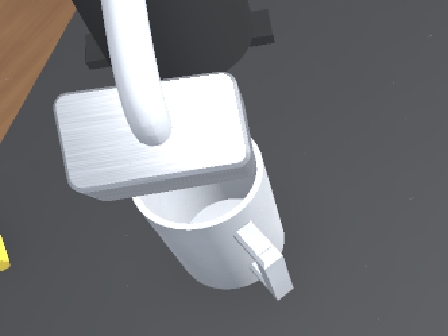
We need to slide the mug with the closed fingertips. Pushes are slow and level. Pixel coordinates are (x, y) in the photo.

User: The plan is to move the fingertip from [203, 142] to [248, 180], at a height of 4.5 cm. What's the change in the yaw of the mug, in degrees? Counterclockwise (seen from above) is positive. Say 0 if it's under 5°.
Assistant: -19
